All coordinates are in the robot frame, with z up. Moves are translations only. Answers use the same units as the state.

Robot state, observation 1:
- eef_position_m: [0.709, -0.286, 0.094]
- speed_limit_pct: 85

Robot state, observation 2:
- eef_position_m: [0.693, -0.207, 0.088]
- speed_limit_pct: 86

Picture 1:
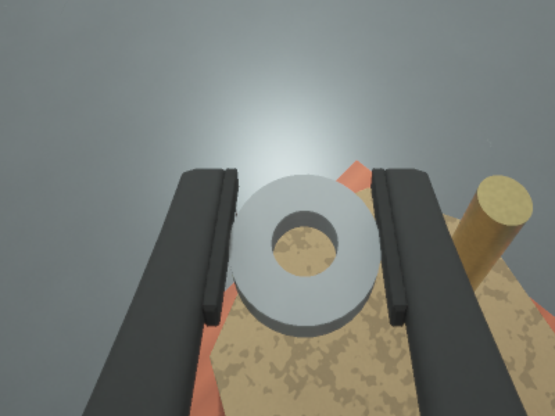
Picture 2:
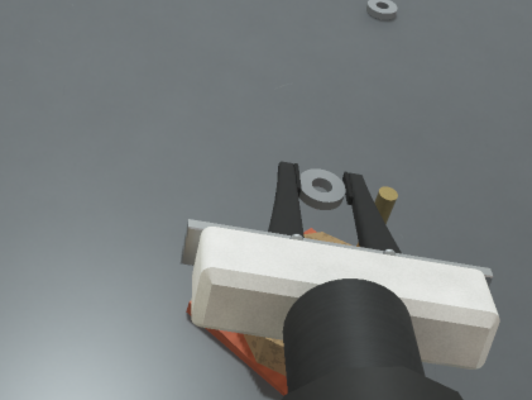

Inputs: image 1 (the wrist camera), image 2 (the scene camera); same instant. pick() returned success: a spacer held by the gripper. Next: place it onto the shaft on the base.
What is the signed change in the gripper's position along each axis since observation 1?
[-0.016, 0.079, -0.006]
